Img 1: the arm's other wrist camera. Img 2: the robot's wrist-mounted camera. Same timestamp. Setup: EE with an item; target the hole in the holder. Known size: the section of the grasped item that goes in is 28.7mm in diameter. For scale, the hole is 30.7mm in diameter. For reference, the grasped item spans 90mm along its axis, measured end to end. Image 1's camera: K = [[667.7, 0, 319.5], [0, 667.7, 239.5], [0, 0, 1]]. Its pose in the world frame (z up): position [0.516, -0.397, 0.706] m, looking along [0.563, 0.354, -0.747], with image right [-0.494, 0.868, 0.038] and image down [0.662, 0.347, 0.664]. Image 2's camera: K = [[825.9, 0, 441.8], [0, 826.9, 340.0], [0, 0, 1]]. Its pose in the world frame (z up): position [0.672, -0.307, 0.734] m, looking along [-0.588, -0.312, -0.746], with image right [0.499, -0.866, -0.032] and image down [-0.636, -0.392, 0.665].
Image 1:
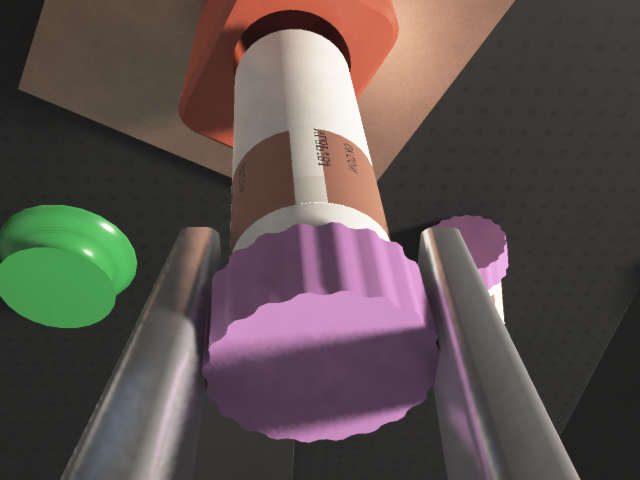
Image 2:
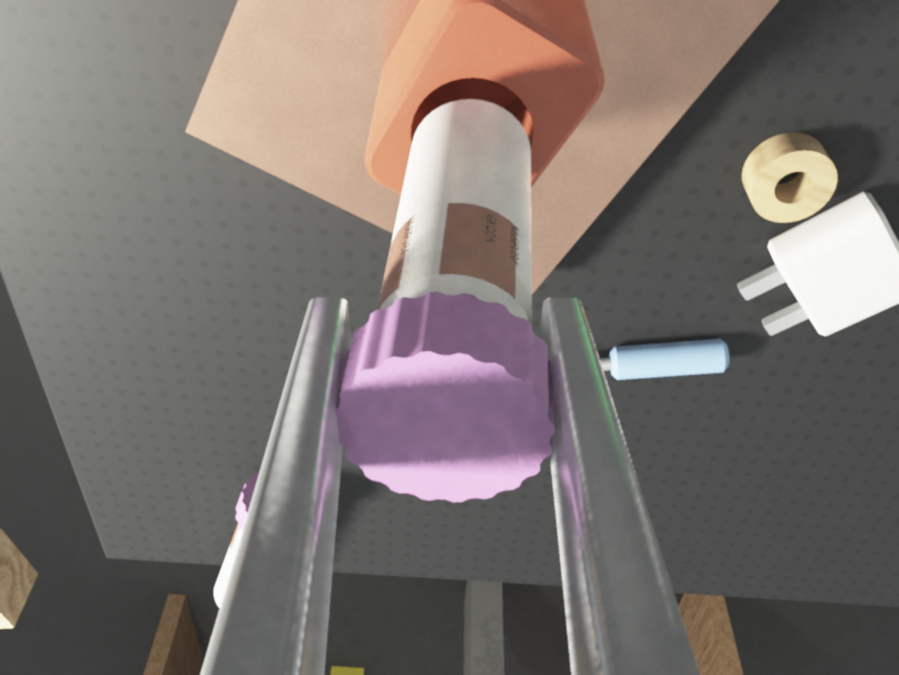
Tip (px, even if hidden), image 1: (292, 82)
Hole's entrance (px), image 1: (292, 67)
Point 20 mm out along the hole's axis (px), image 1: (292, 107)
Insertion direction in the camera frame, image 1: [-0.04, -0.66, 0.75]
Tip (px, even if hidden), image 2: (471, 153)
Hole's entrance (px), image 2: (471, 136)
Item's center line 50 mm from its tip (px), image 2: (458, 279)
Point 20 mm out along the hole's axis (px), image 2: (471, 177)
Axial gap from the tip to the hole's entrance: 8 mm
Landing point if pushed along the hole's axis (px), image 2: (471, 136)
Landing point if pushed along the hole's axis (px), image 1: (292, 67)
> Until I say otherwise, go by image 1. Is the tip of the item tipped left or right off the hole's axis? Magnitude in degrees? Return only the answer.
Left, 3 degrees
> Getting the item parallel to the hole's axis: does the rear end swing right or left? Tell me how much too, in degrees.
Left, 3 degrees
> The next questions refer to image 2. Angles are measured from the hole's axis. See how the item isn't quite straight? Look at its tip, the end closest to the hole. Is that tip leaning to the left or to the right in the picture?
Right
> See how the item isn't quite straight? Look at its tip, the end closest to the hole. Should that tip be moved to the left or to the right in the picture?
Left
